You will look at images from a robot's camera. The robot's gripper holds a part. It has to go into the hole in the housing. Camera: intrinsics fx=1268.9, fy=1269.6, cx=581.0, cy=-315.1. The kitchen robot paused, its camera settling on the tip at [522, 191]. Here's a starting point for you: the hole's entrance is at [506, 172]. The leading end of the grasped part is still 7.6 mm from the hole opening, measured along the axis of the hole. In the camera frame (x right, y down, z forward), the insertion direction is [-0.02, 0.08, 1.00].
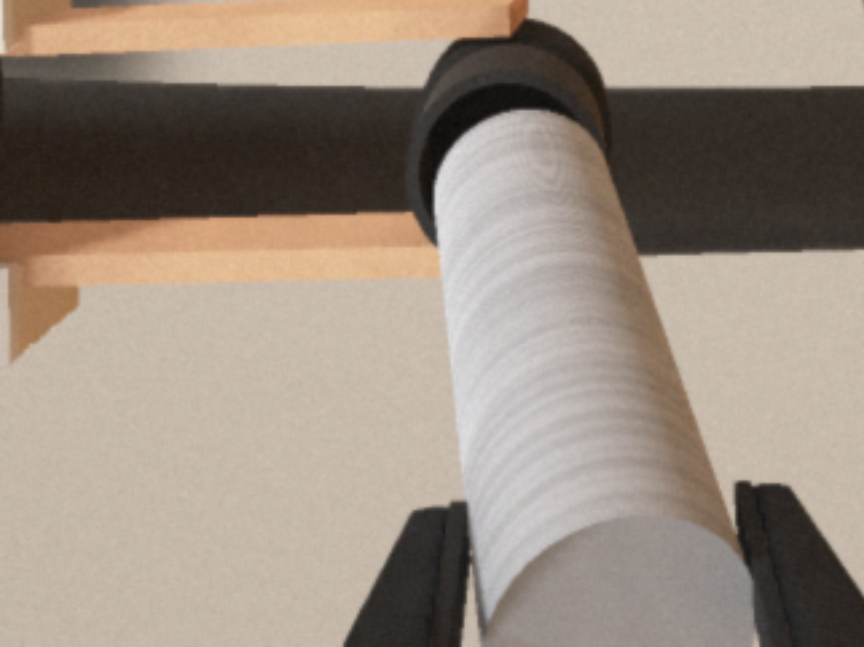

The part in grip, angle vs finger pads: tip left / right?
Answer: left
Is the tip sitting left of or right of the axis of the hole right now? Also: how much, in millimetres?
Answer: 3 mm right
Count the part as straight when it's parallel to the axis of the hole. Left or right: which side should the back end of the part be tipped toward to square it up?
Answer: Left
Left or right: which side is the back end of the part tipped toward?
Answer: Right
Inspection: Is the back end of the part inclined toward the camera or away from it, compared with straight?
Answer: The back end is inclined 14° away from the camera.
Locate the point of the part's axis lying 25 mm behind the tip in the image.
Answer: [548, 309]
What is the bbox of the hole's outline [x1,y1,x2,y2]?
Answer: [419, 83, 594, 263]
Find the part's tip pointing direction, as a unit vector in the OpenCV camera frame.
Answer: [-0.17, -0.18, 0.97]
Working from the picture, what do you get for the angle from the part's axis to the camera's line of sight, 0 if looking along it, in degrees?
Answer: 33
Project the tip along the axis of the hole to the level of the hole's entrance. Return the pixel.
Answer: [523, 174]
